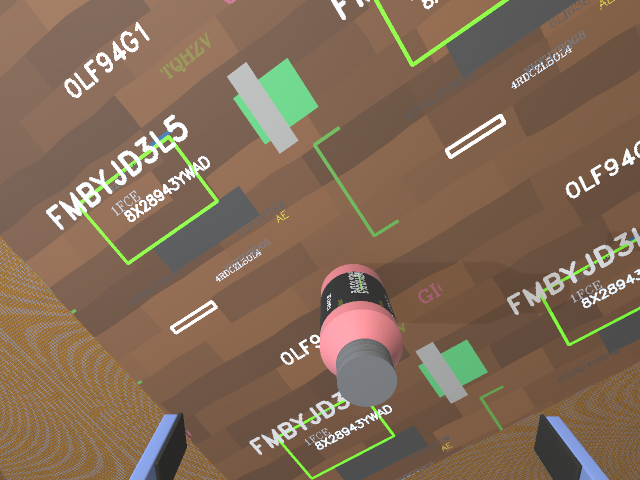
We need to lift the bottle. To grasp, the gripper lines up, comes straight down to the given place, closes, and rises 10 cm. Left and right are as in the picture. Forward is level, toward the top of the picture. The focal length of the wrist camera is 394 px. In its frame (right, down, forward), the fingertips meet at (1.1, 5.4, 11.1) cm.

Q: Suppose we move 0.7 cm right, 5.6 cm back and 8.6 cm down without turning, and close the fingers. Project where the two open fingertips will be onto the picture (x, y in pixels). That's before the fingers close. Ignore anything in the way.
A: (264, 395) and (450, 396)

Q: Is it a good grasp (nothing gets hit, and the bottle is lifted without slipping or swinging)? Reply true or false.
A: false

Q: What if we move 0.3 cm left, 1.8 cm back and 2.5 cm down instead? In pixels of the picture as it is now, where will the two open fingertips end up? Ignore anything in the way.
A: (206, 420) and (484, 422)

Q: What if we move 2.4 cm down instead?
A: (209, 377) and (499, 378)

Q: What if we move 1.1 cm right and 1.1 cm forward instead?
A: (222, 398) and (584, 400)

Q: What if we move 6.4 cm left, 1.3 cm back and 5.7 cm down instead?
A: (84, 355) and (313, 356)
